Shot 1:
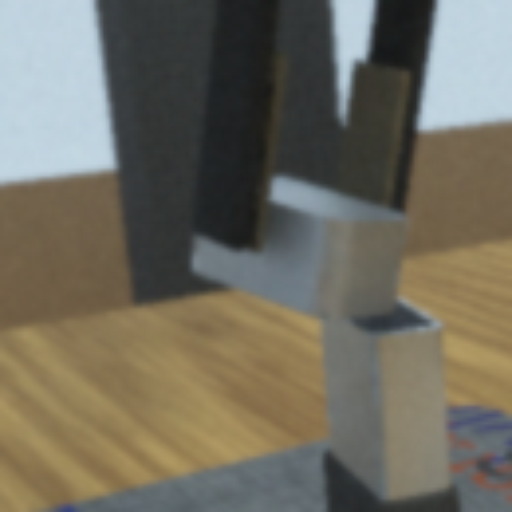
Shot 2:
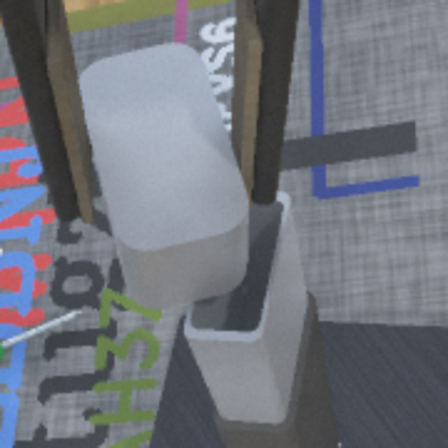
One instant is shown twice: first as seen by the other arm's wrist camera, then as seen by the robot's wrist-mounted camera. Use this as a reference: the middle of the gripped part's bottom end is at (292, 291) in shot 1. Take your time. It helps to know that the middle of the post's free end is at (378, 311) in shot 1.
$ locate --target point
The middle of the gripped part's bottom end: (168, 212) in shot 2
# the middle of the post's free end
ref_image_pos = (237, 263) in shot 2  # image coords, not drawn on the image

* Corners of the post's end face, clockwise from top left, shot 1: (315, 297), (384, 288), (446, 326), (372, 337)
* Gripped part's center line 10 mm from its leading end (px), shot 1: (301, 218)
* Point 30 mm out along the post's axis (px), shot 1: (363, 84)
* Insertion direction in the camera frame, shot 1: [0.02, 0.93, 0.37]
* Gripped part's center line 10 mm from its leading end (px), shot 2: (162, 159)
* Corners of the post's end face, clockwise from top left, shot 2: (216, 192), (291, 192), (261, 342), (181, 338)
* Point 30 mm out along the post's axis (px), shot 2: (182, 72)
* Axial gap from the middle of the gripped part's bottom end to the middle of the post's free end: 2.9 mm
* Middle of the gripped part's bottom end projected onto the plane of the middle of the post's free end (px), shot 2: (173, 226)
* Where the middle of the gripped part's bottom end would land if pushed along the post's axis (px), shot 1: (294, 312)
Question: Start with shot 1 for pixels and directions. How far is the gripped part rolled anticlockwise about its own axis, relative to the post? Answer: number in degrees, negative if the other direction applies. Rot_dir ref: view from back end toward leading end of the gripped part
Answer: 26
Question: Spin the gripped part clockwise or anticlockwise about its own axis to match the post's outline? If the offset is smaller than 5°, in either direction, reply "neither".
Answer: Clockwise
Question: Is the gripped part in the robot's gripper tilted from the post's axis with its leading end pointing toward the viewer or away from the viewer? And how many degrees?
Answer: 2° toward
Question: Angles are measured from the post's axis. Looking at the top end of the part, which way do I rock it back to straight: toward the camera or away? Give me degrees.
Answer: Toward the camera, 2°
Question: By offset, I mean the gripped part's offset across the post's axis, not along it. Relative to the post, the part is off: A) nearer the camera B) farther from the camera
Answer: B
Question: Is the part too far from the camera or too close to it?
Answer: Too far from the camera, by 2.3 mm.
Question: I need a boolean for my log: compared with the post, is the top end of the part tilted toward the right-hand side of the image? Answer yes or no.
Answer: yes
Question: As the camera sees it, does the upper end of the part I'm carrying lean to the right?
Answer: Yes
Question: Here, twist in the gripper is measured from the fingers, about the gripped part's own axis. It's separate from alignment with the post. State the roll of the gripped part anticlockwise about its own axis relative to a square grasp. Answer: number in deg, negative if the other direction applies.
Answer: 10
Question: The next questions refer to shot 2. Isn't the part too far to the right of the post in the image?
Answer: No
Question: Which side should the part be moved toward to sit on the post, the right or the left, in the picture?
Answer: right
